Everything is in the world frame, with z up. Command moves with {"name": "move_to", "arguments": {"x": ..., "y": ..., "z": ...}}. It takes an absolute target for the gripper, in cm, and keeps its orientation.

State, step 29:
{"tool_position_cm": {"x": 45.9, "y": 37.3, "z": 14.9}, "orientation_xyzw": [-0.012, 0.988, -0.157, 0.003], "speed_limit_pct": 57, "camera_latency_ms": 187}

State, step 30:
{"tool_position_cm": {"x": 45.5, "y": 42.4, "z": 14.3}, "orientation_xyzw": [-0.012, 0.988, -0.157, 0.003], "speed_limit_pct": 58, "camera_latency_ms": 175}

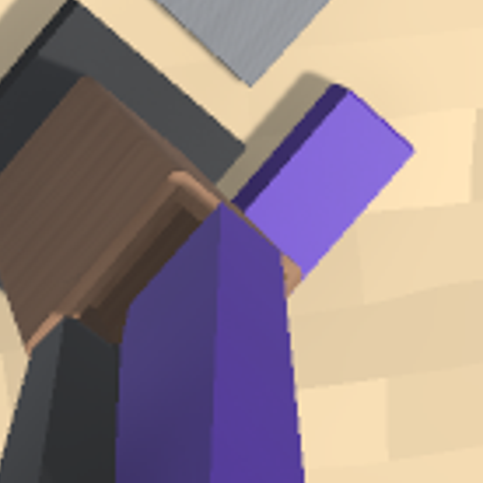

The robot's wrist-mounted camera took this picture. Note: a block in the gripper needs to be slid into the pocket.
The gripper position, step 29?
{"x": 45.9, "y": 37.3, "z": 14.9}

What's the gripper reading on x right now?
45.5 cm

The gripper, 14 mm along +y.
{"name": "move_to", "arguments": {"x": 45.5, "y": 43.8, "z": 14.3}}
